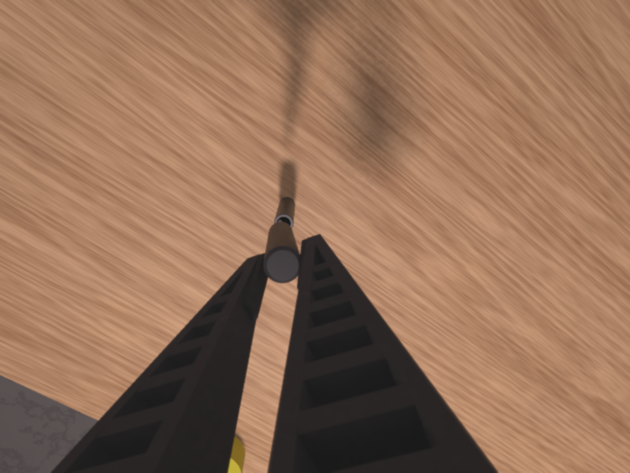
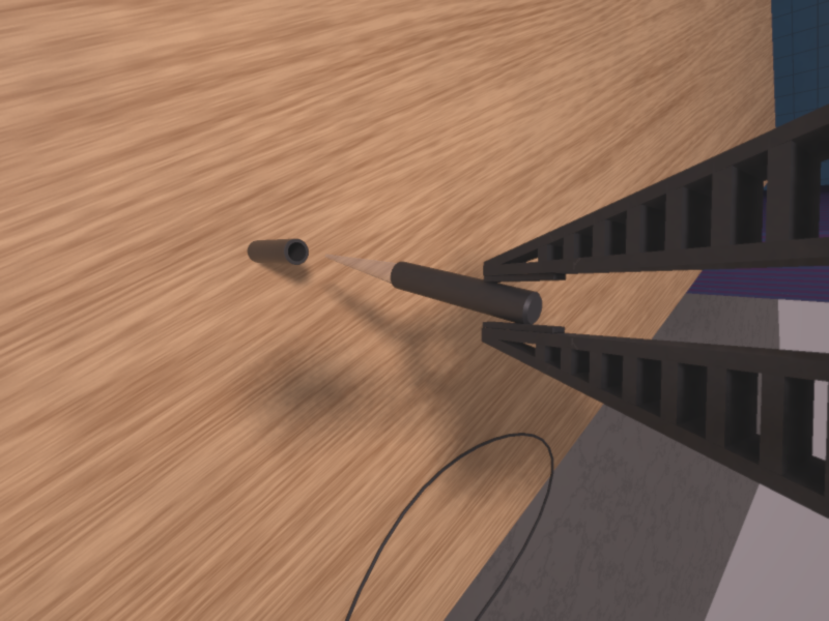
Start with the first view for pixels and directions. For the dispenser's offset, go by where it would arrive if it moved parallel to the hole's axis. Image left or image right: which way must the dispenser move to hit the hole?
Image right
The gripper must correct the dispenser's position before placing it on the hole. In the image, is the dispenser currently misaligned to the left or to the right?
To the left
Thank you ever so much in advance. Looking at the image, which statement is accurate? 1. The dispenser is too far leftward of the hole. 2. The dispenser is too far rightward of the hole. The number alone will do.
1
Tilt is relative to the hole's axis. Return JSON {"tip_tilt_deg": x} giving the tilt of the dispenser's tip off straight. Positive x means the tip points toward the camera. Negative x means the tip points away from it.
{"tip_tilt_deg": -10.7}
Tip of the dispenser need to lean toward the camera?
Yes
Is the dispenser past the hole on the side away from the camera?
No
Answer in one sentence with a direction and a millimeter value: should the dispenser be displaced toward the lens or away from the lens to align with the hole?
It should be displaced 6 mm away from the lens.
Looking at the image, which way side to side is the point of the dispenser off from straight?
Left
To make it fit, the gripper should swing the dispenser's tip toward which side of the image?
Right
